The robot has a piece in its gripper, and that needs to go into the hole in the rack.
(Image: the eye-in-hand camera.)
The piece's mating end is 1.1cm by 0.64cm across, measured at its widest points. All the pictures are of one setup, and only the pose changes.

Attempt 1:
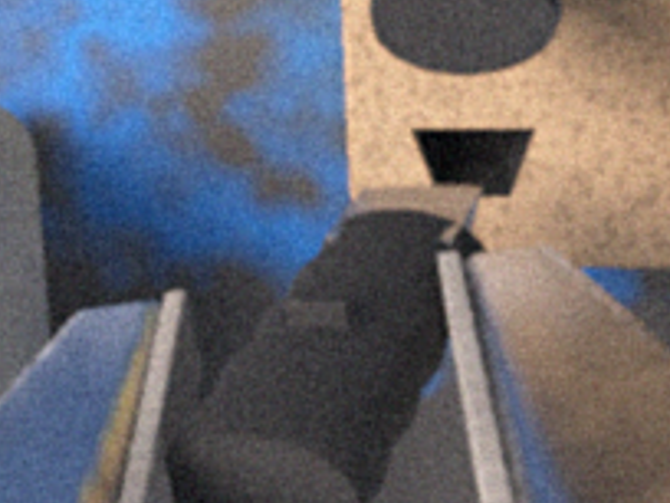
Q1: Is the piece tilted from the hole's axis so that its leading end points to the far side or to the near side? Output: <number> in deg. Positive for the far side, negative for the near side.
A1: -1
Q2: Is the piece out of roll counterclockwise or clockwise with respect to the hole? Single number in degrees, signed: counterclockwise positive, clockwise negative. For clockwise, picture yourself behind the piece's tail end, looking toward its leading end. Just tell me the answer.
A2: +6
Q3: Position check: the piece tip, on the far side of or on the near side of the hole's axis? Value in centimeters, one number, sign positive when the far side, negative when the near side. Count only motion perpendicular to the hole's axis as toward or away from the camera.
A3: -0.2
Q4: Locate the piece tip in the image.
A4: (434, 207)

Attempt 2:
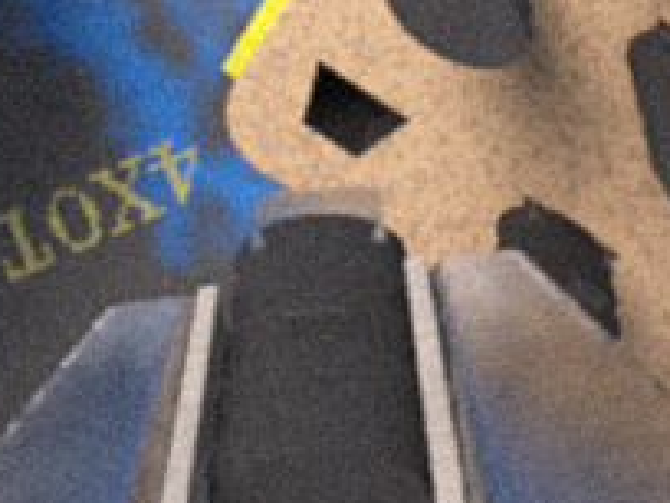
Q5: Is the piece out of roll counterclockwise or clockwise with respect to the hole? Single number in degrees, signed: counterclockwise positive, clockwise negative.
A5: +36
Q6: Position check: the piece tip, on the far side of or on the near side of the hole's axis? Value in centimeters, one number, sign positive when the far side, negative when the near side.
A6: -0.2
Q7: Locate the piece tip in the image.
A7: (320, 209)

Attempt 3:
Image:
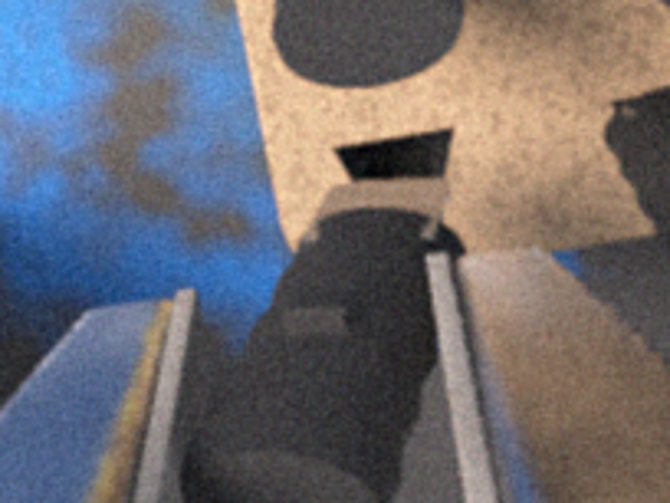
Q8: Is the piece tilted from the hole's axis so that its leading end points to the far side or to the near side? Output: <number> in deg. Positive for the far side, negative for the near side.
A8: 0
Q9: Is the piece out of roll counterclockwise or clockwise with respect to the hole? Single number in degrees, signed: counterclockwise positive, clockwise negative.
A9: -1
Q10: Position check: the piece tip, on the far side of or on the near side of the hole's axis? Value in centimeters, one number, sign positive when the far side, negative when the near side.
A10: -0.3
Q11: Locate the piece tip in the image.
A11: (402, 200)

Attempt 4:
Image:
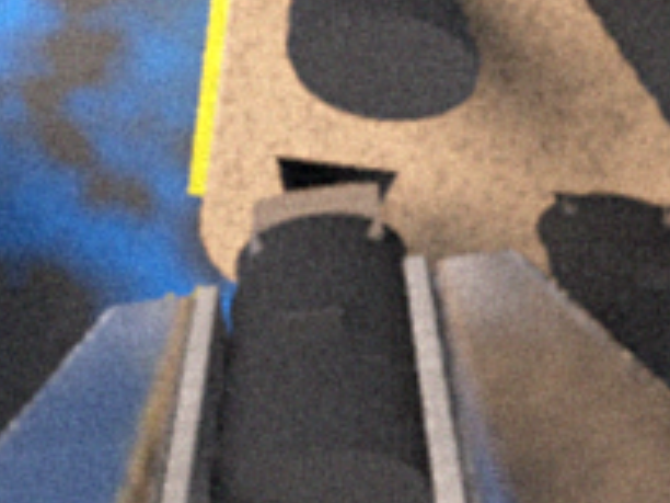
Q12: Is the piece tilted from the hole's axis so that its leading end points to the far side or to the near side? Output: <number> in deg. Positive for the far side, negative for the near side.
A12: 0
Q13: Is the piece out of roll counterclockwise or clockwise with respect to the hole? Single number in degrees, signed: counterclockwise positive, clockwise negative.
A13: +16
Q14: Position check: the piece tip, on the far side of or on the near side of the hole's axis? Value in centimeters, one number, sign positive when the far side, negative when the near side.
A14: -0.4
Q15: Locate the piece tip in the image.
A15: (320, 209)

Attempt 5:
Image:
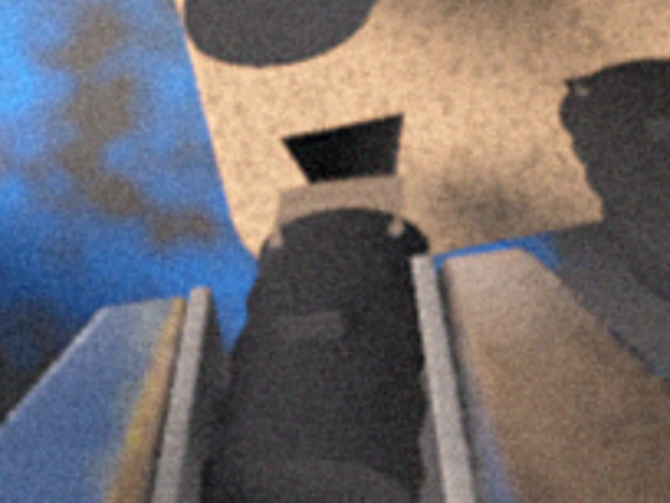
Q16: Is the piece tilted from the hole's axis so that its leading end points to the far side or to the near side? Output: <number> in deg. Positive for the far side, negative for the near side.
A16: -3
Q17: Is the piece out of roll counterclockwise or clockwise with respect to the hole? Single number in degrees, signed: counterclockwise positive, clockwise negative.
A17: -4
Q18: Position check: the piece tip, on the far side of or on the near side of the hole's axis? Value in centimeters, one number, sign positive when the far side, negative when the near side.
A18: 0.0
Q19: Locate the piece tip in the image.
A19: (350, 200)

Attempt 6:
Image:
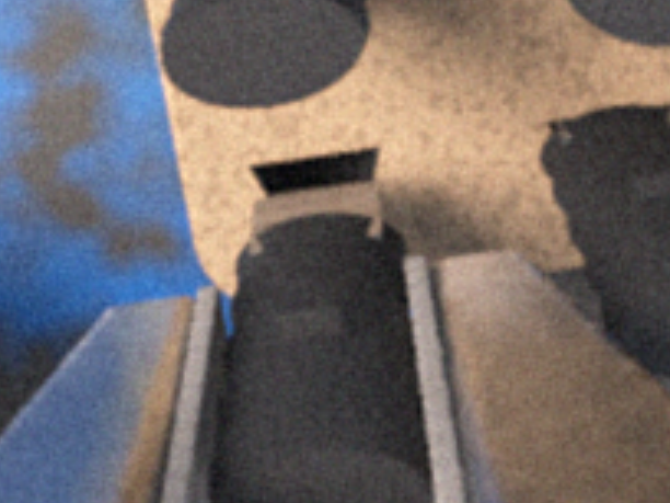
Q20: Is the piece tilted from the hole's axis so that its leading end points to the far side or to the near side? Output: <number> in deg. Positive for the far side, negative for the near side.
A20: 0
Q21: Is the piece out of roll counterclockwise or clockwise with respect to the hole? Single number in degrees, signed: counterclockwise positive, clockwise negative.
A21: 0
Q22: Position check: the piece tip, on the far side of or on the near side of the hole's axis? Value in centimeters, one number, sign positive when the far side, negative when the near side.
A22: 0.0
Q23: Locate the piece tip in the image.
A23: (320, 209)

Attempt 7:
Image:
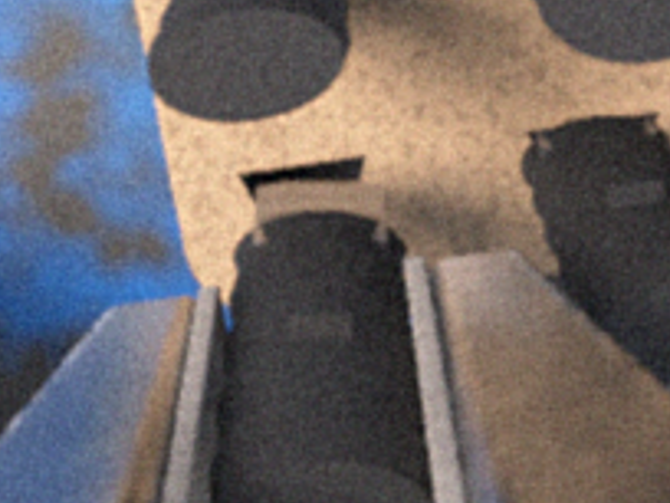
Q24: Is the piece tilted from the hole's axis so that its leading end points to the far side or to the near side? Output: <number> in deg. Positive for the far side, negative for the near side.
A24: -2
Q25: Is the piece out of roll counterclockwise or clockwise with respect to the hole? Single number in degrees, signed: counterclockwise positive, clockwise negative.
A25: -8
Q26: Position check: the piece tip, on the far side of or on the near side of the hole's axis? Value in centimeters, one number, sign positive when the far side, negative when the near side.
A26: -0.3
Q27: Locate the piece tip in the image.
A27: (319, 203)

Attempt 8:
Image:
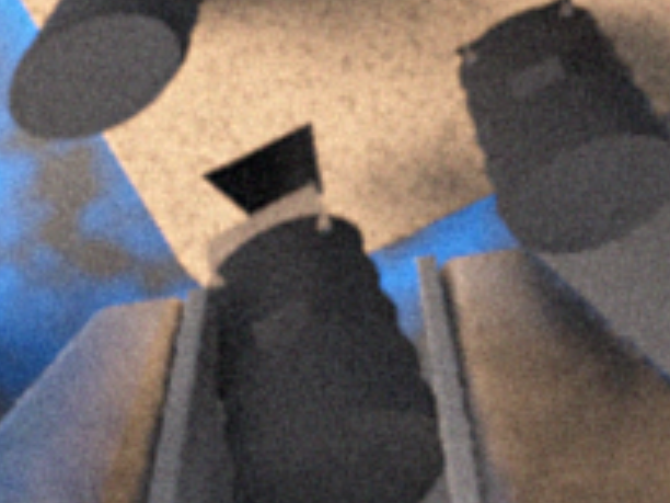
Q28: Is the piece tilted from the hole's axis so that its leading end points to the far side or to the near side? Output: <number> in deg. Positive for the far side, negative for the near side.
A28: +5
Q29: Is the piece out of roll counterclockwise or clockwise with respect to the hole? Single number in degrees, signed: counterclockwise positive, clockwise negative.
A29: -1
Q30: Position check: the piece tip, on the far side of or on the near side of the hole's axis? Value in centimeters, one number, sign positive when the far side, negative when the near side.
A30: 0.0
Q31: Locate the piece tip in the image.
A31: (271, 229)
